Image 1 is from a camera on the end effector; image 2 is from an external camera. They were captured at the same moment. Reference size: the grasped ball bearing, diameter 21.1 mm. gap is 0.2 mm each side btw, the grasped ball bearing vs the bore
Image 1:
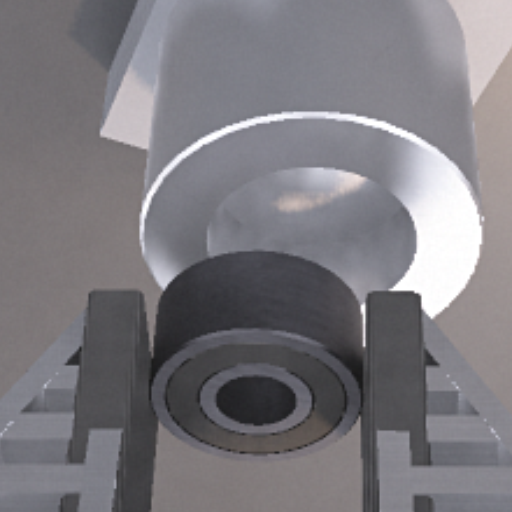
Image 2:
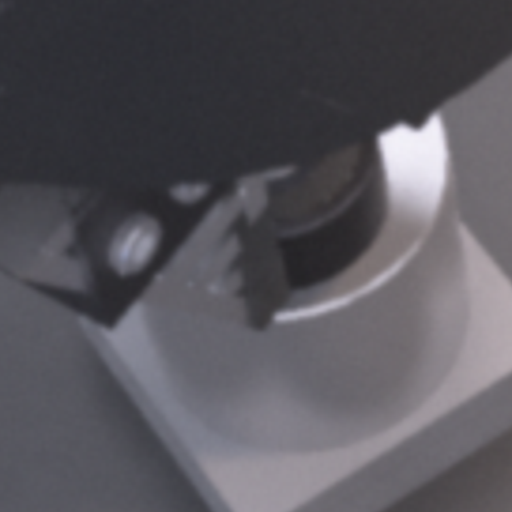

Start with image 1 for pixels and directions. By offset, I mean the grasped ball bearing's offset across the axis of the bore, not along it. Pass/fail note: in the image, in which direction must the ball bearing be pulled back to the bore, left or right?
Right
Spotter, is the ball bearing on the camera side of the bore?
No
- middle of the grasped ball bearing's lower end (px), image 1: [259, 321]
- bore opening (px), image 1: [312, 244]
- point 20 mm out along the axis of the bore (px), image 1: [311, 399]
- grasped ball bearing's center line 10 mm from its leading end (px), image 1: [256, 399]
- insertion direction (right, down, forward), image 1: [0.00, -0.75, 0.66]
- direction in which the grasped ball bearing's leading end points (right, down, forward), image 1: [0.01, -0.75, 0.66]
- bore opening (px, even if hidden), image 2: [276, 169]
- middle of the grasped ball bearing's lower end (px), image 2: [283, 200]
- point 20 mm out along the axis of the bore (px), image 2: [249, 54]
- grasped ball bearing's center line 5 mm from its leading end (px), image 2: [276, 173]
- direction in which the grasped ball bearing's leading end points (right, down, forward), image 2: [0.02, 0.56, 0.83]
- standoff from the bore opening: 5.6 mm
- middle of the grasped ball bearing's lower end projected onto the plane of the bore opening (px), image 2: [290, 230]
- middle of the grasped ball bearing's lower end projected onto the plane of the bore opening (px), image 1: [261, 280]
